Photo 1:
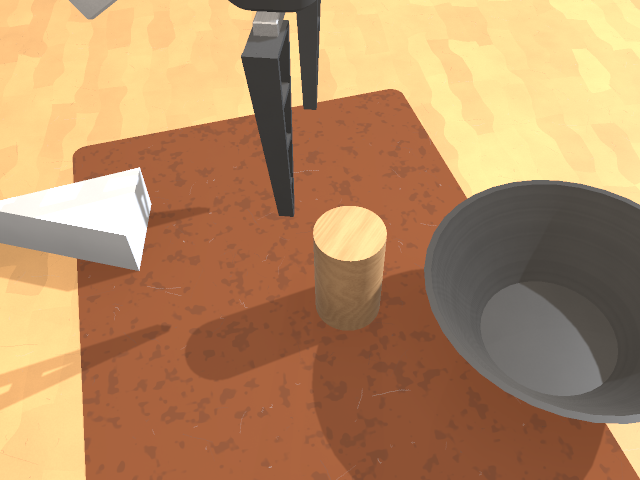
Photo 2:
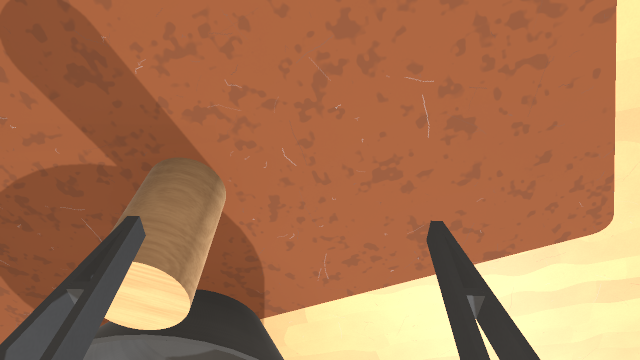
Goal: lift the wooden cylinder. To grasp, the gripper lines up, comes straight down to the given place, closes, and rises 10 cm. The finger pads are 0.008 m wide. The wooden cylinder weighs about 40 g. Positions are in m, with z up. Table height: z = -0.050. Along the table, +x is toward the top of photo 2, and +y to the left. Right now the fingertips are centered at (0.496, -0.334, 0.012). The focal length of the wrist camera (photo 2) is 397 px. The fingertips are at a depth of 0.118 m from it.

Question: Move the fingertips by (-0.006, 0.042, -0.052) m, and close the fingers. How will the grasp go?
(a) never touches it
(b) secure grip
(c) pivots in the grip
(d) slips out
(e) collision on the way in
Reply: a

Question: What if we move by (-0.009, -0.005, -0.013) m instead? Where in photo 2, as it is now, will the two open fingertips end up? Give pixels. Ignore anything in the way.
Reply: (179, 220) and (430, 224)

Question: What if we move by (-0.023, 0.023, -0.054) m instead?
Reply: (150, 183) and (342, 186)

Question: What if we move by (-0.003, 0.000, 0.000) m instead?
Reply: (145, 234) and (426, 238)
